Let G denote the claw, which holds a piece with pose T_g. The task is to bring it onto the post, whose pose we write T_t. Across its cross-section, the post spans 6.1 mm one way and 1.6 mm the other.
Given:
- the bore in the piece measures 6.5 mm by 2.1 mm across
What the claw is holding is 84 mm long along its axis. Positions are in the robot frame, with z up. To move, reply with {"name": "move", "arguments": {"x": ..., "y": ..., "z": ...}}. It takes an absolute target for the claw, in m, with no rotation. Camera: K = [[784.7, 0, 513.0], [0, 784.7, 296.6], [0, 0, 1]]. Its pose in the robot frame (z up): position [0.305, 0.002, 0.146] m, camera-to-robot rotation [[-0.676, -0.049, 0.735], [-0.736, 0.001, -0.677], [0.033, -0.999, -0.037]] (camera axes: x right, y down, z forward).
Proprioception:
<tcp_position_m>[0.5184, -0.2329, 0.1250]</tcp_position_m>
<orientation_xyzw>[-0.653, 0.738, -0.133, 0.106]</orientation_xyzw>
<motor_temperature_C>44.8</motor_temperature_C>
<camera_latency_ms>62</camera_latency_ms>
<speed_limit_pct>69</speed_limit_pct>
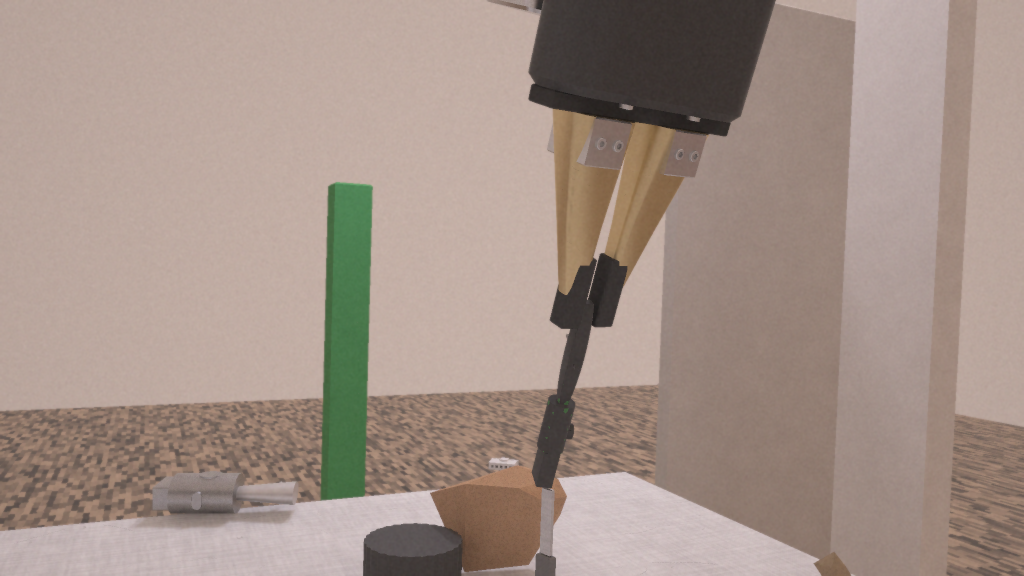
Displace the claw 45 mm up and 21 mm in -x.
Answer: {"name": "move", "arguments": {"x": 0.4974, "y": -0.2329, "z": 0.1700}}
